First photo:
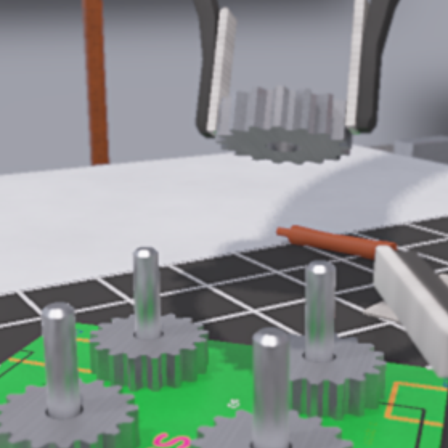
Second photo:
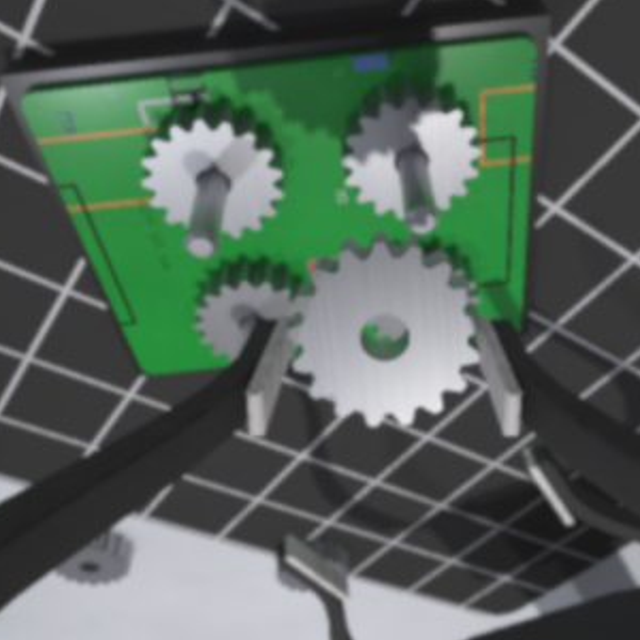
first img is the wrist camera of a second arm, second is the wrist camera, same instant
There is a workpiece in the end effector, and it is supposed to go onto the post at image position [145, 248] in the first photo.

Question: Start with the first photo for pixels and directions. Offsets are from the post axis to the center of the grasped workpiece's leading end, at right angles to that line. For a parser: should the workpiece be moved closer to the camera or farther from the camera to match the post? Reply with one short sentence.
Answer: It should be moved farther from the camera.
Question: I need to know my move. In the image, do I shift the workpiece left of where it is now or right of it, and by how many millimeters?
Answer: Left of it, 32.5 mm
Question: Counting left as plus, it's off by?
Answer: -32.5 mm
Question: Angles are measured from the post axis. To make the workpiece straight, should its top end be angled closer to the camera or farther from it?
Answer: It should be angled closer to the camera.
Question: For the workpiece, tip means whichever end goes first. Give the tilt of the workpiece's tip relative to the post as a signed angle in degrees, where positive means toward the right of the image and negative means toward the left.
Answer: -7°
